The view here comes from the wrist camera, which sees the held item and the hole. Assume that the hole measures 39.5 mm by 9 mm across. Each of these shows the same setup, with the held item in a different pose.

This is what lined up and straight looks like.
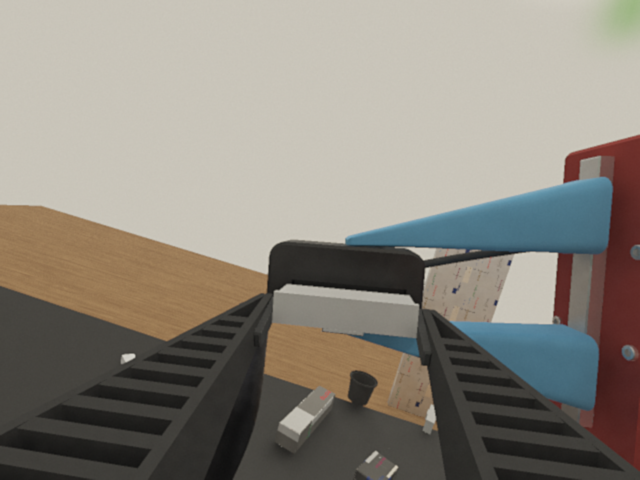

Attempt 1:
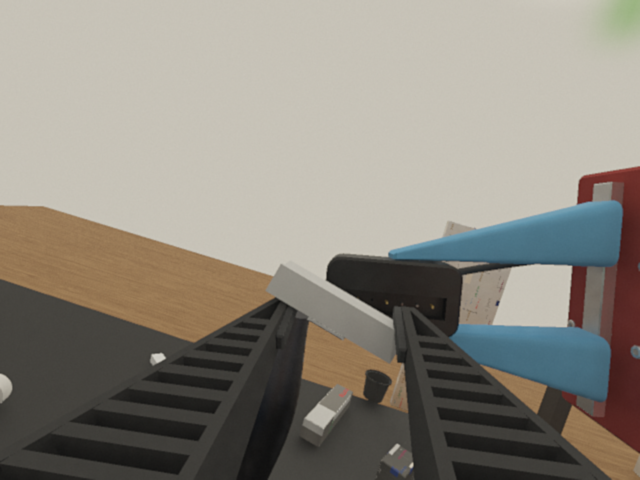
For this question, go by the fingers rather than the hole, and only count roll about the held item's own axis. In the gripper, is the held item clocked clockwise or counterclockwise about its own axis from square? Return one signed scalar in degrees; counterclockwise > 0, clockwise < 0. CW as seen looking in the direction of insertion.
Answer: -26

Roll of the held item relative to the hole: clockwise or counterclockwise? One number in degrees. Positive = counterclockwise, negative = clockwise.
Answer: -26

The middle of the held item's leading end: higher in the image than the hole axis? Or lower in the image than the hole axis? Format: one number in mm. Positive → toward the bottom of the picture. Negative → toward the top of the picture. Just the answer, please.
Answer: -7.4

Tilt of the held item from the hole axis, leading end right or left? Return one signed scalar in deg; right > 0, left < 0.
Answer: -3

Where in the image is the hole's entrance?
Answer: (395, 304)

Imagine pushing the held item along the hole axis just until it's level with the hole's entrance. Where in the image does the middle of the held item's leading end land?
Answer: (341, 285)

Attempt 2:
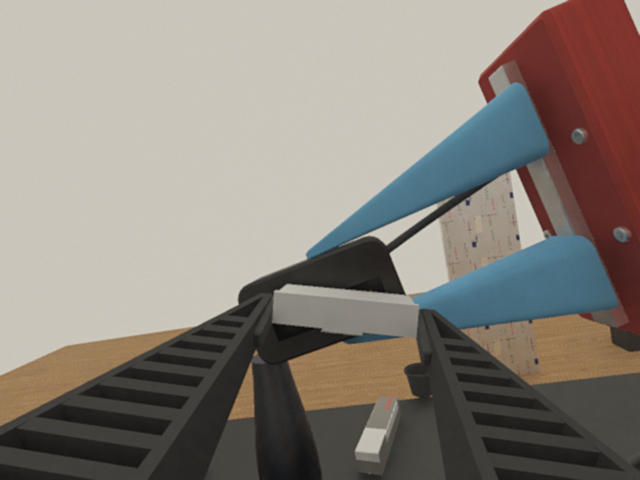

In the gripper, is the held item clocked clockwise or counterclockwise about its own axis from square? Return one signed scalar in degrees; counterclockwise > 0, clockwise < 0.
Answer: 0

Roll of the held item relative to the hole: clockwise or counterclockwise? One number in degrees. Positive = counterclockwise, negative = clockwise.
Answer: -26

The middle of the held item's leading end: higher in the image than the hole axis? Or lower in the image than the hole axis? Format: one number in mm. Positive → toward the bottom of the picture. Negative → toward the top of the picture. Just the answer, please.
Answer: -3.0

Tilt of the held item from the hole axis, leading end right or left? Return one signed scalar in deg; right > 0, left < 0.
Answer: 0

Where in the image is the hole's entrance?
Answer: (328, 309)

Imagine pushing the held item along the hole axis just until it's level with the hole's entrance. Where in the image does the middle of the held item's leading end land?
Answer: (346, 301)

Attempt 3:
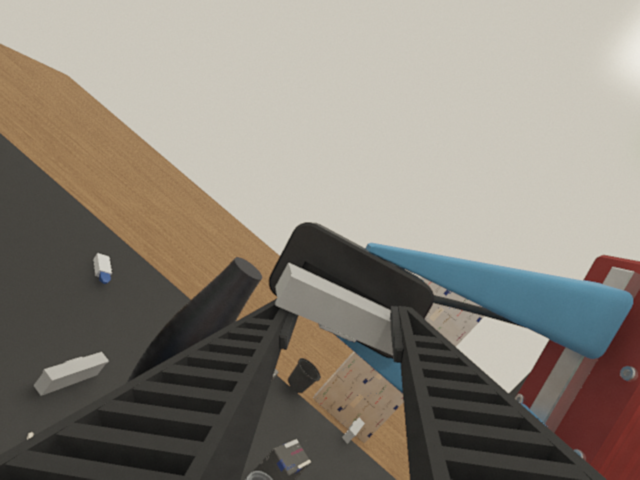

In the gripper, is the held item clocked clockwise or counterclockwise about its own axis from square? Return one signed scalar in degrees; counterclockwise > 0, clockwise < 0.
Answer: -26

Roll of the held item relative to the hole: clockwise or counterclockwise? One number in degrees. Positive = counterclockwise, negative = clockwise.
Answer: 0

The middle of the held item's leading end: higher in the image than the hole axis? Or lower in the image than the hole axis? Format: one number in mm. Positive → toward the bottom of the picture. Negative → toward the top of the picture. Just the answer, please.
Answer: -2.1

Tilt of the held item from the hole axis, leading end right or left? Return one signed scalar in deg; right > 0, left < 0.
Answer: -17

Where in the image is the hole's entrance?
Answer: (349, 299)

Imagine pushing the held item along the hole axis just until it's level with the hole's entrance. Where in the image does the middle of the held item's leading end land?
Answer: (338, 293)

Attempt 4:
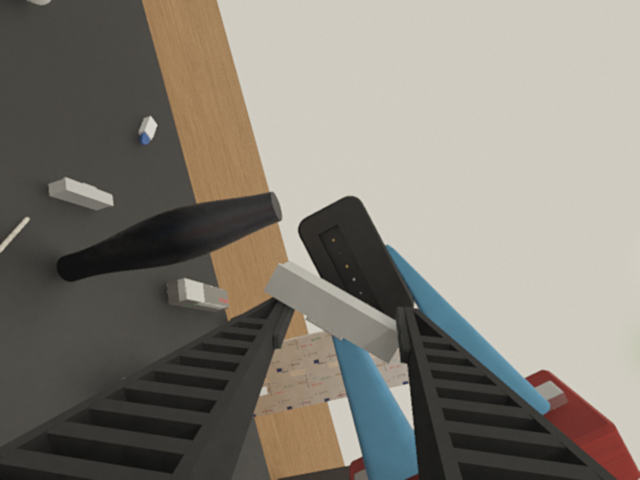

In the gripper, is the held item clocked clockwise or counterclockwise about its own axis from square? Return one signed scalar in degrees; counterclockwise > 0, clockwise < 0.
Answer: -25

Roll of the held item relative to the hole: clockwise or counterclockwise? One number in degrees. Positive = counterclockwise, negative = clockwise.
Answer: 33

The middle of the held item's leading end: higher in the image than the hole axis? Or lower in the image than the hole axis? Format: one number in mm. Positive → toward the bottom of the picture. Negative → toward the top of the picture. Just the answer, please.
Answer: 6.7

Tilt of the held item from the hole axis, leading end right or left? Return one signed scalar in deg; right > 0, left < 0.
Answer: 0

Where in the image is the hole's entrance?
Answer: (350, 273)

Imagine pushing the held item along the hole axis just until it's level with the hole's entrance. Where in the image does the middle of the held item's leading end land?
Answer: (341, 289)

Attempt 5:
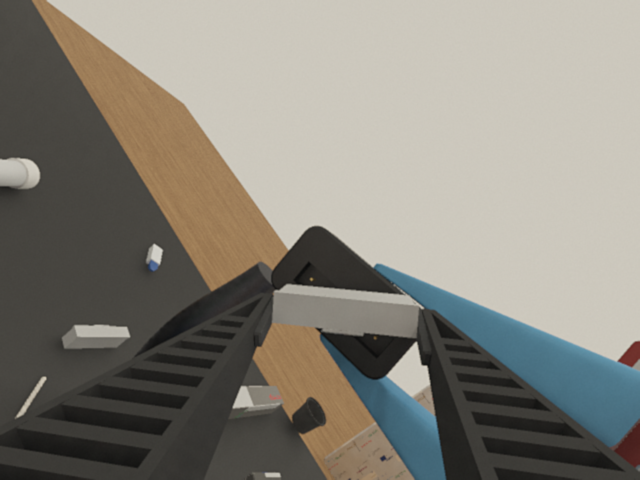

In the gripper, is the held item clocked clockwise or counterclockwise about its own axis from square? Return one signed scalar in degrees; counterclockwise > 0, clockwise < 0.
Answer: 0

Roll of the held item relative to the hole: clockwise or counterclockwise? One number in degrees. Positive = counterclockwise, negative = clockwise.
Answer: 35

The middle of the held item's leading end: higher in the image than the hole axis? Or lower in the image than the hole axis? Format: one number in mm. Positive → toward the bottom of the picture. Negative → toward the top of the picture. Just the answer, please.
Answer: -2.0

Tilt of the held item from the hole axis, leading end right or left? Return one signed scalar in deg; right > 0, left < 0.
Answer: -8

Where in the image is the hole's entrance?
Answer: (341, 307)

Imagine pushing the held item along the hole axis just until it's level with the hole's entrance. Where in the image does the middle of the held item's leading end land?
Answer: (350, 301)

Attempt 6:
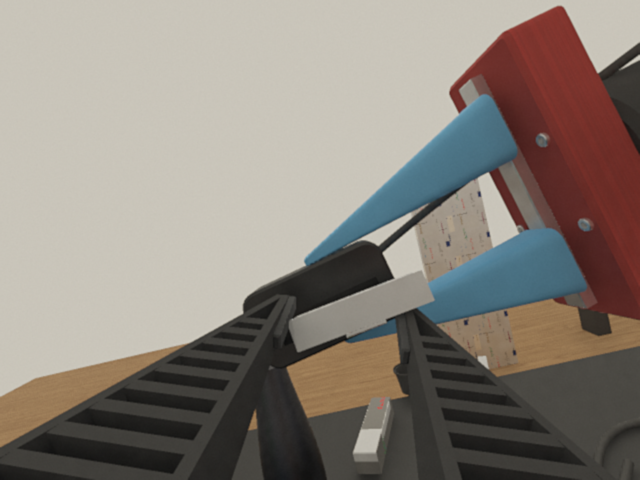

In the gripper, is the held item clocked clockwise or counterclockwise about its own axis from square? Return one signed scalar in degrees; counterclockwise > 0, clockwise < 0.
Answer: 26

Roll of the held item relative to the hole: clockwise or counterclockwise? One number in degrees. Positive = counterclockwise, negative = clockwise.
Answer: -4

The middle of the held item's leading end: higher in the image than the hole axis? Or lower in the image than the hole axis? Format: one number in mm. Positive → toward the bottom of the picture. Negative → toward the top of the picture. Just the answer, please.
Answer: -4.1

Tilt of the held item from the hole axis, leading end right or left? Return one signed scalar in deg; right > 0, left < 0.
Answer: 3

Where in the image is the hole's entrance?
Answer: (329, 311)

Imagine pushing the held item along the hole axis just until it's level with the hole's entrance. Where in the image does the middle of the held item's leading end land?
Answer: (357, 300)

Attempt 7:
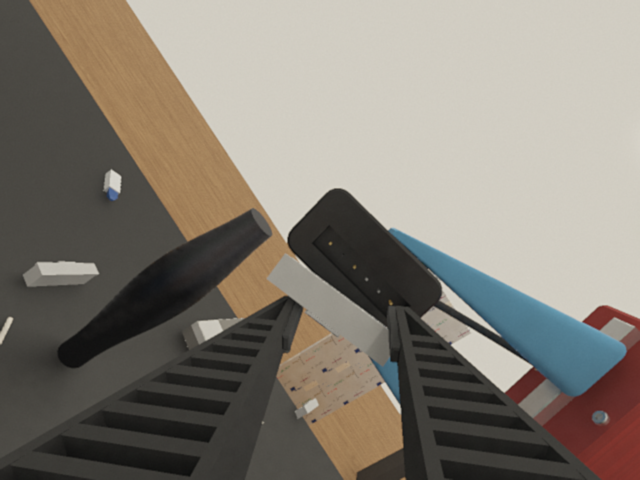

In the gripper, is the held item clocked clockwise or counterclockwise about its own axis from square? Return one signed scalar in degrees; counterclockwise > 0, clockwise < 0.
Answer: -31

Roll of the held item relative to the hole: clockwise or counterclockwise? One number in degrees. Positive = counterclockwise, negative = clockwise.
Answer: 9

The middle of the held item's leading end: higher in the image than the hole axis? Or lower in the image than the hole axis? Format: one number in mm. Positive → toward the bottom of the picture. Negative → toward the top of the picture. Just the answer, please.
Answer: 8.3

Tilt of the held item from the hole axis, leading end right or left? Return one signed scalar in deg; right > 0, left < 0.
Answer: -4

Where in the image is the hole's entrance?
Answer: (360, 274)

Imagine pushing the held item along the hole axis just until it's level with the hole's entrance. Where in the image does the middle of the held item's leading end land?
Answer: (336, 297)
